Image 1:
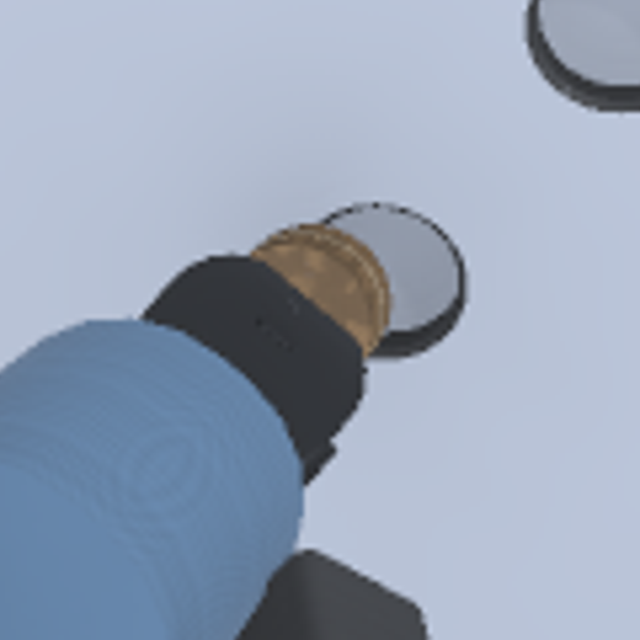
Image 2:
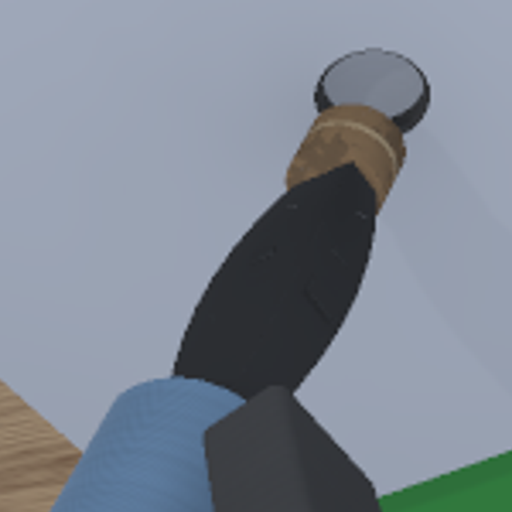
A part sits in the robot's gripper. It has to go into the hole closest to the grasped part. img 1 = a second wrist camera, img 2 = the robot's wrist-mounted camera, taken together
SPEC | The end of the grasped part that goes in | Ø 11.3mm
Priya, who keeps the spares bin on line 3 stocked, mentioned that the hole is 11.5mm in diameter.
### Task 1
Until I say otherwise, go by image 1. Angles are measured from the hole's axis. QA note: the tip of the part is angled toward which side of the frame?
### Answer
Right
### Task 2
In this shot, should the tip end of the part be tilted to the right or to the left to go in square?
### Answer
It should be tilted to the left.
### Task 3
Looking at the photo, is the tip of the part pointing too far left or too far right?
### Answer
It's pointing too far right.
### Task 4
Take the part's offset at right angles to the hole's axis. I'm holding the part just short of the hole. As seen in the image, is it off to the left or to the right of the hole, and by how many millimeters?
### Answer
To the left, 4.0 mm
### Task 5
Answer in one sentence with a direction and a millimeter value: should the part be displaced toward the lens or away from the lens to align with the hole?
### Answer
It should be displaced 1.1 mm toward the lens.
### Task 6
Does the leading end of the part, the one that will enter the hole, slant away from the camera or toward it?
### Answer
away
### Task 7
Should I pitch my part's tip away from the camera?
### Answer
No.
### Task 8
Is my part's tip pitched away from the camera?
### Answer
Yes.
